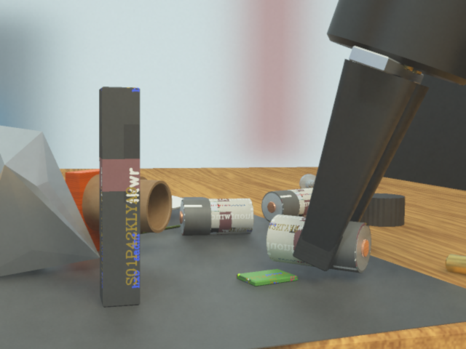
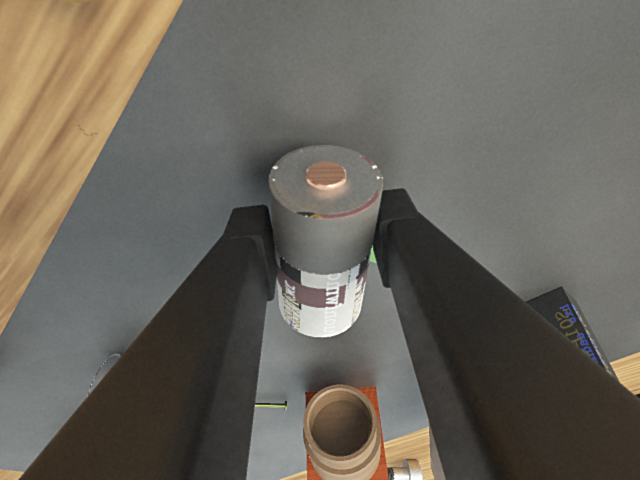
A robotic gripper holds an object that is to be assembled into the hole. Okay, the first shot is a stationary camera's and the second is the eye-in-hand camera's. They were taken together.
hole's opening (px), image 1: [159, 206]
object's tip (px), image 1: [276, 237]
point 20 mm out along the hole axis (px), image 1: [189, 208]
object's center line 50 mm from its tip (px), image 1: [363, 248]
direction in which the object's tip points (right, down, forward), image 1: [-0.87, -0.05, 0.50]
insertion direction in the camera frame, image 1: [-0.92, -0.04, 0.39]
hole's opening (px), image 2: [339, 420]
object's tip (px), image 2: [320, 300]
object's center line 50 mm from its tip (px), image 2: [326, 177]
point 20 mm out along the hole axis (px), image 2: [336, 403]
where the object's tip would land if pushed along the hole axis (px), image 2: [336, 390]
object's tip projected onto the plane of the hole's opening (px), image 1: [160, 228]
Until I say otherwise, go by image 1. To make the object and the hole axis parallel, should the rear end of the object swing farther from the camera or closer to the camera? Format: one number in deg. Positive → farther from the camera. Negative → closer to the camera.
7
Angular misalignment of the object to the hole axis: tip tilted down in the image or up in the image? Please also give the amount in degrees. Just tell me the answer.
up, 1°
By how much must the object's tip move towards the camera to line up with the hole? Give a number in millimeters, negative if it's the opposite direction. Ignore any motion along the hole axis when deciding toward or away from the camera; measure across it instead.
2.7
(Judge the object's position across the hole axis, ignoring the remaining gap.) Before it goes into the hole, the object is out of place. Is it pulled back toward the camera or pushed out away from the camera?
Pushed out
